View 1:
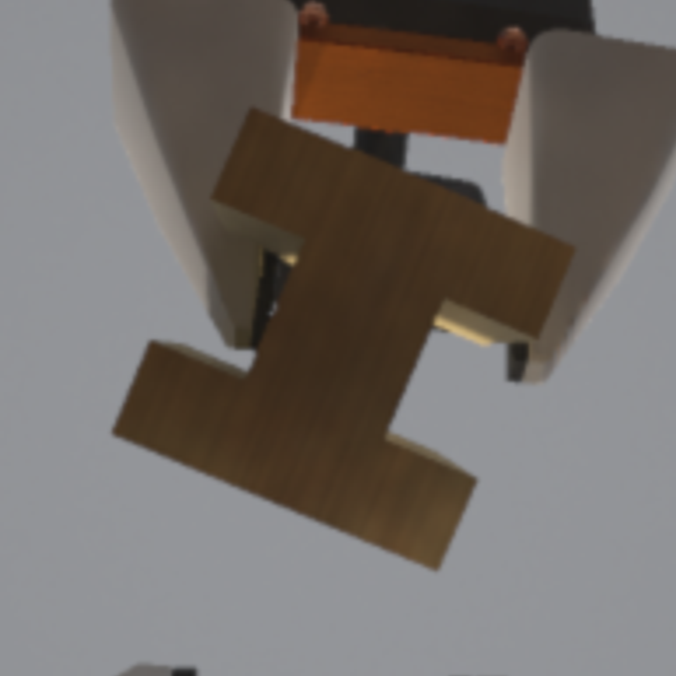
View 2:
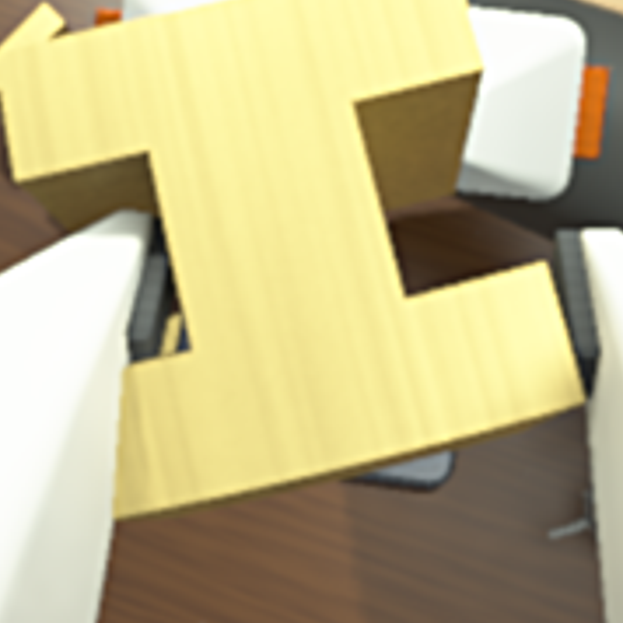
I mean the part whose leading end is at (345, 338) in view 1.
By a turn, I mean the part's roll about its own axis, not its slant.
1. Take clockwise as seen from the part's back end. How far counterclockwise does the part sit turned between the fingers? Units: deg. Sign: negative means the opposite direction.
17

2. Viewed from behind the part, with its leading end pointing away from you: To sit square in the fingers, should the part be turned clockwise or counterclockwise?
Clockwise

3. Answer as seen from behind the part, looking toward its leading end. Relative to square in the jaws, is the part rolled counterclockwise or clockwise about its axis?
Counterclockwise

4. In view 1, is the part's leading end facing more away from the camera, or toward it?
Toward
